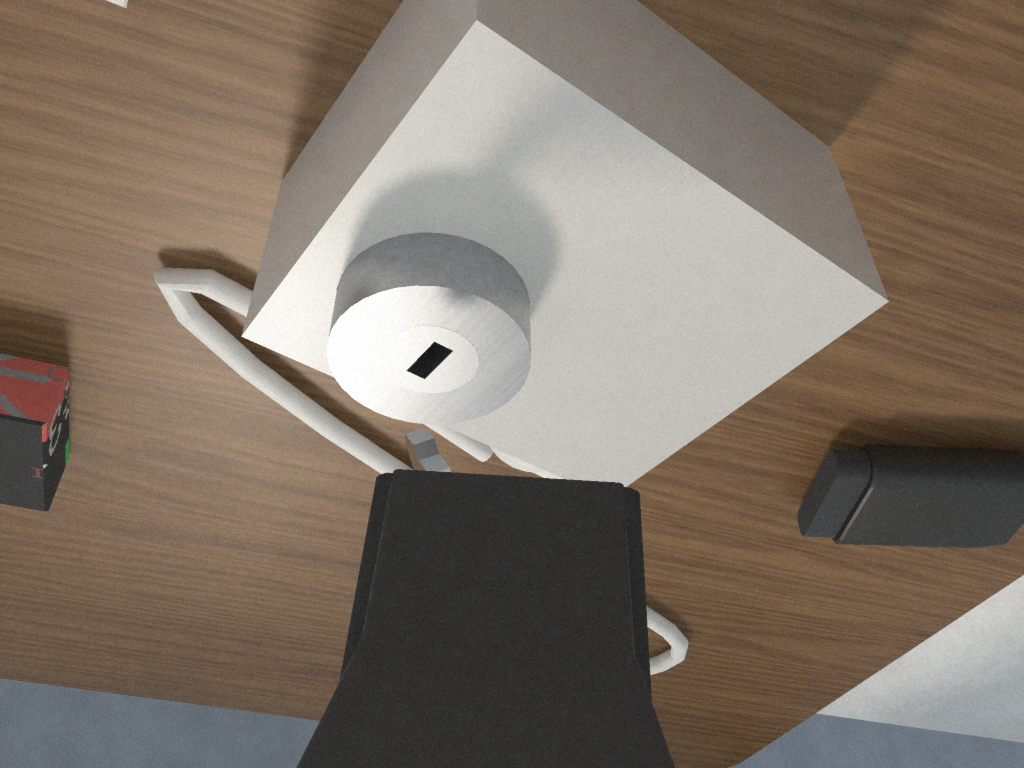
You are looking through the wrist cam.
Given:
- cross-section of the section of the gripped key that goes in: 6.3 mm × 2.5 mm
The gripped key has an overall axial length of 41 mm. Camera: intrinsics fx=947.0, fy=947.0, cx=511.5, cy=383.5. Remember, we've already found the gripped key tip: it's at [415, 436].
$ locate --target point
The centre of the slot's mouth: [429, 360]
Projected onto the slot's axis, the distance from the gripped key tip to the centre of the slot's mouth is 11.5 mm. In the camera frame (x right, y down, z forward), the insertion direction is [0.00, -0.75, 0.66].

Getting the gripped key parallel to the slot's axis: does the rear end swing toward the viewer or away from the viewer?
Away
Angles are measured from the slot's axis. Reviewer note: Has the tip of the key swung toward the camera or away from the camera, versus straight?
The tip has swung 4° away from the camera.
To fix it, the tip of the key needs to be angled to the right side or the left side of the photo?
It needs to be angled to the right side.
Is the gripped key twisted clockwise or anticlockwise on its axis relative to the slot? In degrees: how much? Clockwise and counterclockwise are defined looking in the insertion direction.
Anticlockwise, 34°
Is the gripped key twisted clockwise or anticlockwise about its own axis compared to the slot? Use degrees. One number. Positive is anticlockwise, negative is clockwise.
34
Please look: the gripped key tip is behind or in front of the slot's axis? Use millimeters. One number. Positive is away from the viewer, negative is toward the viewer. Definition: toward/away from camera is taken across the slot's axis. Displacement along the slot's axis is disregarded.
1
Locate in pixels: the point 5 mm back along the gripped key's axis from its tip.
[430, 466]
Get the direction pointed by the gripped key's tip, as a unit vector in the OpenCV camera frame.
[-0.41, -0.67, 0.62]
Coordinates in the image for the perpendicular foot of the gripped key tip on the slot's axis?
[424, 432]
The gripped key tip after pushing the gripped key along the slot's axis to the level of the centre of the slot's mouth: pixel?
[421, 363]
